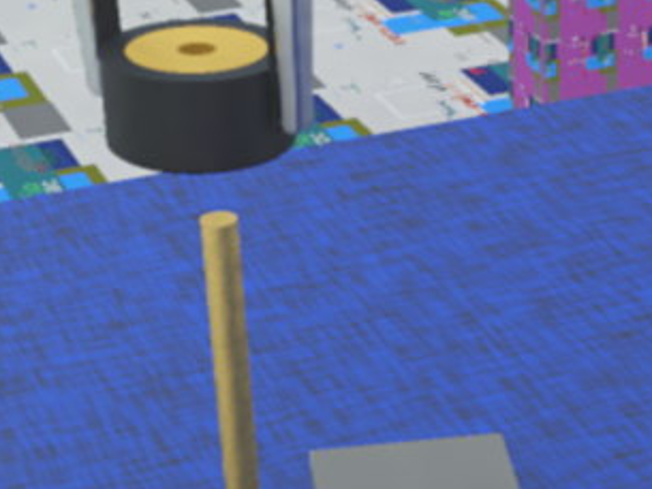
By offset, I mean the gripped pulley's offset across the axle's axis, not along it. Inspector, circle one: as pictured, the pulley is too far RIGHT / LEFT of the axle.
Left
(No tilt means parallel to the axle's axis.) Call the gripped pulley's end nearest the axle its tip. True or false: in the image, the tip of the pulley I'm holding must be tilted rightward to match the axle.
True
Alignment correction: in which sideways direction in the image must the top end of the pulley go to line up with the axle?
Left
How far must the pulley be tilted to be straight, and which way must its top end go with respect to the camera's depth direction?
2 degrees, top end toward the camera
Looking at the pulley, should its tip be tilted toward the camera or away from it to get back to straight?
away
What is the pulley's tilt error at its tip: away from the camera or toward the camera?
The tip is off by 2° toward the camera.
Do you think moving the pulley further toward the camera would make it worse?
No
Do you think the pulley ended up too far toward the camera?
No
